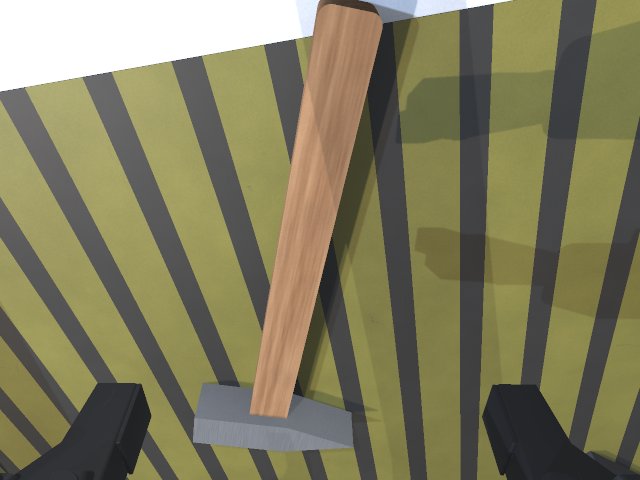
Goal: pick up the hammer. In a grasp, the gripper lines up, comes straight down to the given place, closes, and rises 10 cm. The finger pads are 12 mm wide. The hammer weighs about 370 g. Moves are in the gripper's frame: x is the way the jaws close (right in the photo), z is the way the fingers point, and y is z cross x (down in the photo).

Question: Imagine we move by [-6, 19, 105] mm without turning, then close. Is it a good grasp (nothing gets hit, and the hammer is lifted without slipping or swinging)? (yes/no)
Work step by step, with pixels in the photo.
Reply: Open fingertips: [211, 224] and [397, 225]
Their height above the table: 8 mm
Way in: clear.
The fingers overlap it by 10 mm from their tips.
Width at the pads: 23 mm
Once gripped, the pads press on it about 10° from head-on.
Weight: about 370 g
Center of mass: [265, 402], 123 mm horizontally from the middle of where it's gripped
That's more twist than the pads can resist.
Answer: no
